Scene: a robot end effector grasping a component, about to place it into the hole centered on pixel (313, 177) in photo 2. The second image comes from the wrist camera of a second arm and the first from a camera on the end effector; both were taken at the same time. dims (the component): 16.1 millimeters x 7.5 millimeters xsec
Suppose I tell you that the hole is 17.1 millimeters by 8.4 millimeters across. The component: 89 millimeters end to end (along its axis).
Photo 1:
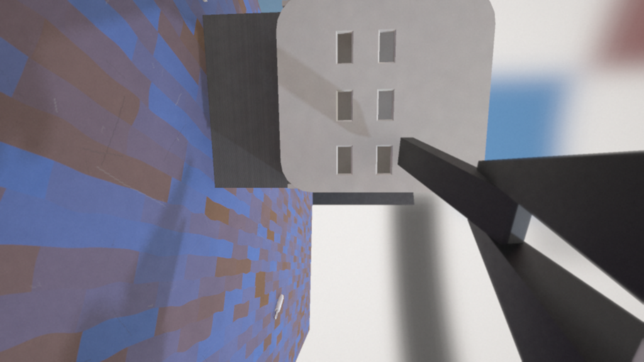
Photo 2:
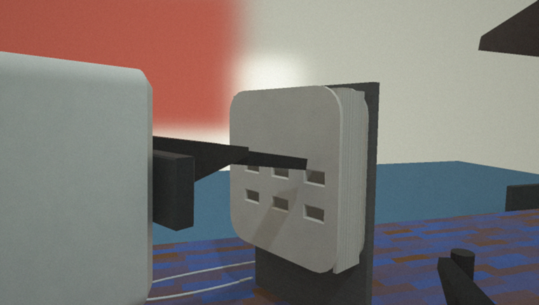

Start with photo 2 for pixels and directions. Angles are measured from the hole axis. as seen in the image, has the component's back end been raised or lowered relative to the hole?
it's been raised.
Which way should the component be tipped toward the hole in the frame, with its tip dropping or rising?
rising
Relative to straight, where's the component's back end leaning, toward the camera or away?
It's leaning toward the camera.
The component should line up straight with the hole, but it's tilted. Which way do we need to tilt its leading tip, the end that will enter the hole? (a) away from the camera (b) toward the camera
b
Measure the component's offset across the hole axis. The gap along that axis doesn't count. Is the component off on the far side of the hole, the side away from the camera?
Yes
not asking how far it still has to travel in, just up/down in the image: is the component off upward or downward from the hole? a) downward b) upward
b
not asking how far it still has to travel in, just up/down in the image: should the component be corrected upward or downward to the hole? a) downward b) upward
a
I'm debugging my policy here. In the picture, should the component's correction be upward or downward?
Downward
